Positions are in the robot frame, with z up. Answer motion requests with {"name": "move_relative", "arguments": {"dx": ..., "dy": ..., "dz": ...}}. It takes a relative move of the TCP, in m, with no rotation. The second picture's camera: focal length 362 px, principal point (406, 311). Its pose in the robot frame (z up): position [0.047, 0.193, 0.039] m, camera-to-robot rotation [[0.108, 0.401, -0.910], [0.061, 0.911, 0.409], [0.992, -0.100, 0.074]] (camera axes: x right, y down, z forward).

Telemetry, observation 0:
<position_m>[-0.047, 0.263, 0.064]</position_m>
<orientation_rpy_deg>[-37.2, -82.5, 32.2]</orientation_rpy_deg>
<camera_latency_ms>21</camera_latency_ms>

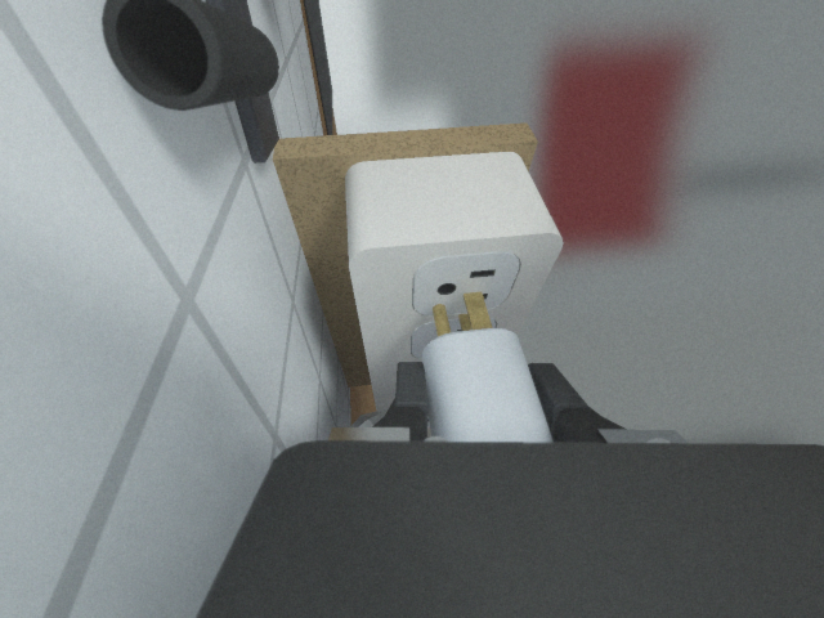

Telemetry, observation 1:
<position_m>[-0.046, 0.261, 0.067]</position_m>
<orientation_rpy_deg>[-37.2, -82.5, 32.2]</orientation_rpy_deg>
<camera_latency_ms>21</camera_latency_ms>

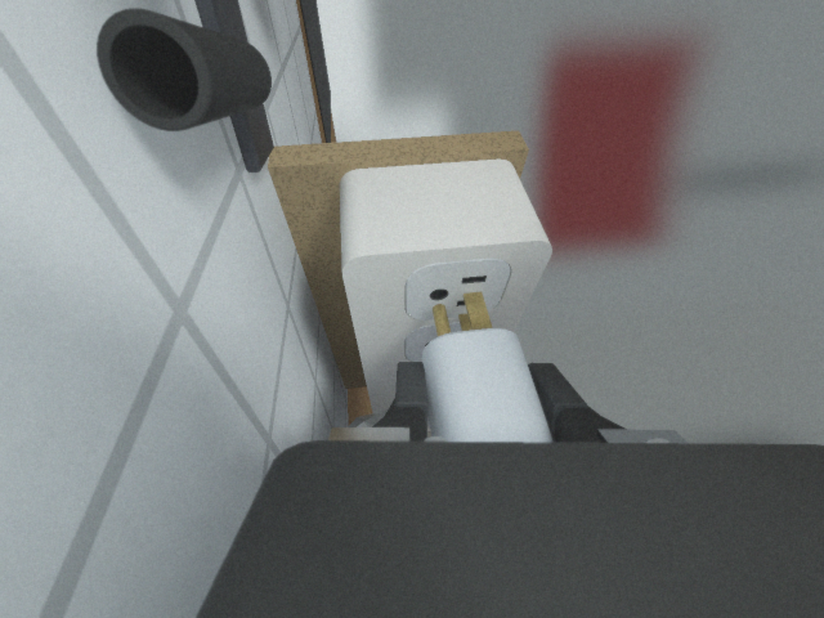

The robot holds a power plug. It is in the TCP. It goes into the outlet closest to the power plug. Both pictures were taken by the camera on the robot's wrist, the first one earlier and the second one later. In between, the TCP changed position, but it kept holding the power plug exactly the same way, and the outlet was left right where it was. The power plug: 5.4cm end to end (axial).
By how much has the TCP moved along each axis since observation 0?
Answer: [0.001, -0.002, 0.003]
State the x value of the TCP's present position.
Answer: -0.046
